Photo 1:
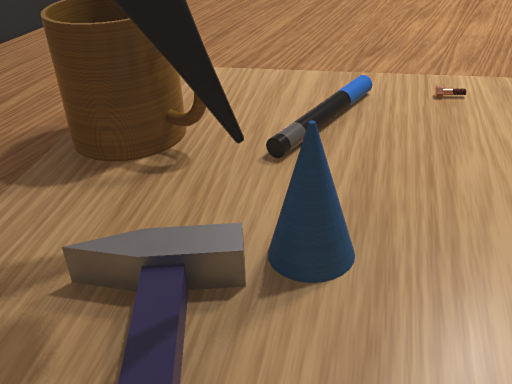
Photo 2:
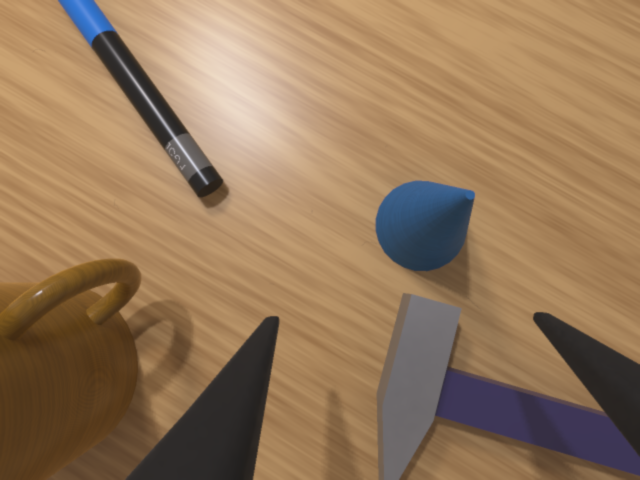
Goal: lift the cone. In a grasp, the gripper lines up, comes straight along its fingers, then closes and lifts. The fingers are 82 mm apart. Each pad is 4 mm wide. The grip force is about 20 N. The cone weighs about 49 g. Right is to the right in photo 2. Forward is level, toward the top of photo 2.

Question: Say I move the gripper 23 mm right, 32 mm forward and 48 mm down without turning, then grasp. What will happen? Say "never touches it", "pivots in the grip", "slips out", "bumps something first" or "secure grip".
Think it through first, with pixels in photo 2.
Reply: Open fingertips: (344, 238) and (531, 234)
Their height above the table: 41 mm
Way in: clear.
The fingers overlap it by 6 mm from their tips.
They meet a corner or a slope.
That's too steep for friction to hold.
Answer: slips out

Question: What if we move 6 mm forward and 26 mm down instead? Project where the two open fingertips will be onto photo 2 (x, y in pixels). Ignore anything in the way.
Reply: (286, 297) and (500, 294)
